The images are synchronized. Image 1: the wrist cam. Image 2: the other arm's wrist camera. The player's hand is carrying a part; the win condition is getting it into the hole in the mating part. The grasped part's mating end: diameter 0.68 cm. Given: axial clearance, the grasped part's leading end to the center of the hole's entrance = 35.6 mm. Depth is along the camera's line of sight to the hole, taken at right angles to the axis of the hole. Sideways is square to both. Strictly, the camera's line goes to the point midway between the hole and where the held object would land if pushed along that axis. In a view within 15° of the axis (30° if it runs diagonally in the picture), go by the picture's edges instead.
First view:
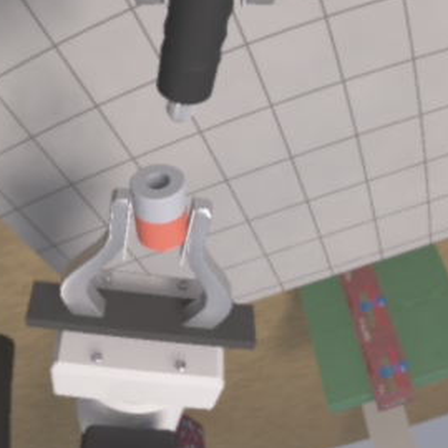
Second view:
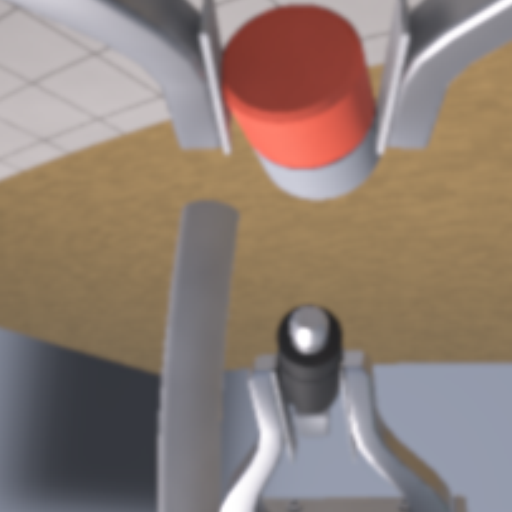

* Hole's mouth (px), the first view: x=157, y=180
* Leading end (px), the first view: x=179, y=116
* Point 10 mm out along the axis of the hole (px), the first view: x=155, y=155
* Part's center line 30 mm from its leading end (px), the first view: x=199, y=8
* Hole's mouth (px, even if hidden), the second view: x=322, y=145
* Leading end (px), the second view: x=308, y=319
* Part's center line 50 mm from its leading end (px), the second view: x=312, y=391
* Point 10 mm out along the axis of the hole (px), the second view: x=333, y=173
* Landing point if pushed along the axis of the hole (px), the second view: x=262, y=257
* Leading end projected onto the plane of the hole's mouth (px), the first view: x=183, y=219
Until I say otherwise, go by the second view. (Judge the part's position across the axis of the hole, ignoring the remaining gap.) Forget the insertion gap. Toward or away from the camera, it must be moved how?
Away from the camera
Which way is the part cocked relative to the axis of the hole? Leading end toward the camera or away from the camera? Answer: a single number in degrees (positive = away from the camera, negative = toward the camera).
1
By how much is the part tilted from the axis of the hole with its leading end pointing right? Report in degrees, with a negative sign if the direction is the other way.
11
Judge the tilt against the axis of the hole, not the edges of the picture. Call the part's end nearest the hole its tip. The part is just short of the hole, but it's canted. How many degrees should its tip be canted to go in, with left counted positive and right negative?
+11°
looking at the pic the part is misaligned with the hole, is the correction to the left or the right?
to the right
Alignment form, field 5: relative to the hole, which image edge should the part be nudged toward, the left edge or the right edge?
Right edge
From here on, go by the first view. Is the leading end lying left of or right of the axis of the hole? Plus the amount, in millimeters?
Right, 7.0 mm
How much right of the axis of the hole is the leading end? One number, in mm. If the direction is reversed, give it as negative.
7.0
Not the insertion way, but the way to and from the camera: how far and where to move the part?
17.4 mm farther from the camera
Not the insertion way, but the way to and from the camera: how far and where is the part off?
17.4 mm too close to the camera
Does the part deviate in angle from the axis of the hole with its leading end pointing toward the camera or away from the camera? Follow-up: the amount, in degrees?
Away, 7°
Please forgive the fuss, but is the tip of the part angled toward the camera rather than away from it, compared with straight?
No
